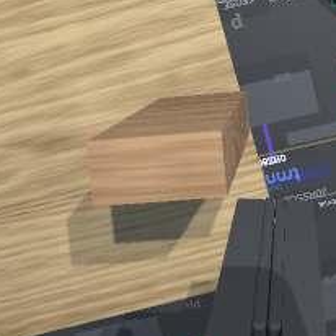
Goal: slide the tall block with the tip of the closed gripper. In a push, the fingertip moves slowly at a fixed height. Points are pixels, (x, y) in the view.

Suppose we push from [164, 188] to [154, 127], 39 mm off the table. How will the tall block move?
It slides, and turns clockwise by about 40° (seen from above).
